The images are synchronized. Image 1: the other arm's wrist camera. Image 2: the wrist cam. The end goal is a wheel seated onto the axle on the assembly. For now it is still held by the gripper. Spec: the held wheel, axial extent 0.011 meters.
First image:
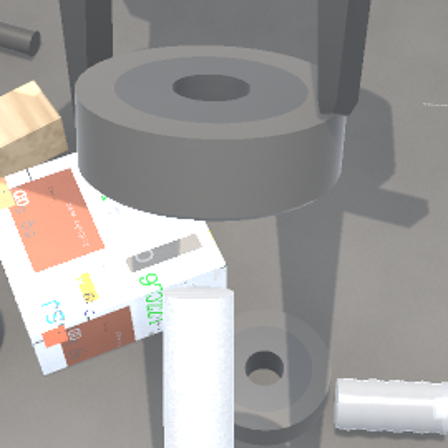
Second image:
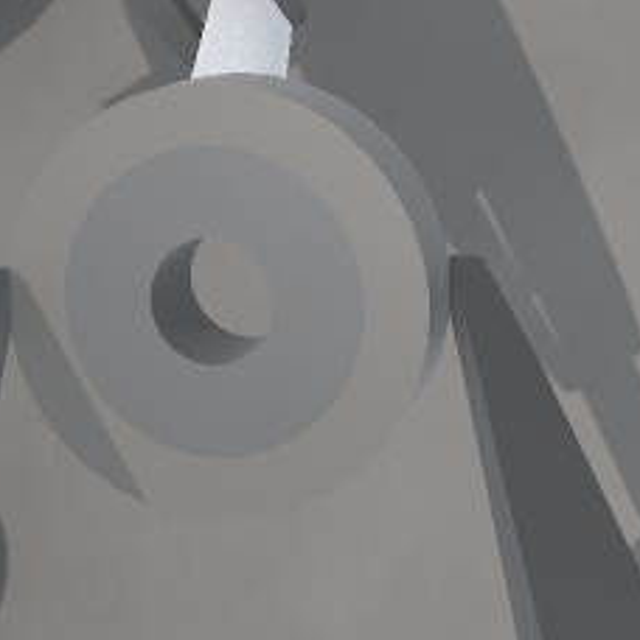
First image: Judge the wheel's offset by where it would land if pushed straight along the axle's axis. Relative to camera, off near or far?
Far
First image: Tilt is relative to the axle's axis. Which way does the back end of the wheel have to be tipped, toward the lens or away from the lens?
Away from the lens
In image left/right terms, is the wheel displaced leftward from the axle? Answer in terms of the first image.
No
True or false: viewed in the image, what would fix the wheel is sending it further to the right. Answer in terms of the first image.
False
